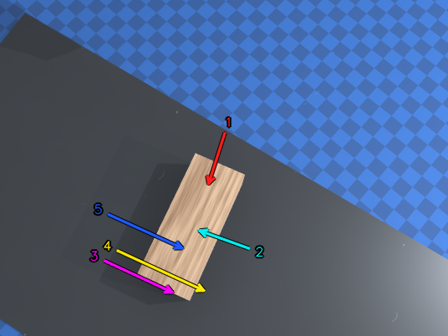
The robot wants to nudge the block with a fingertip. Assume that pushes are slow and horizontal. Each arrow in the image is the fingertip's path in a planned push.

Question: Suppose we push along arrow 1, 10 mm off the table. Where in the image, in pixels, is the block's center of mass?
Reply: (192, 227)

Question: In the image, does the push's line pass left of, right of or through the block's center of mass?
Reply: Through it

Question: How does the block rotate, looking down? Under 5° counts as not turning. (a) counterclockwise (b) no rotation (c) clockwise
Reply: b
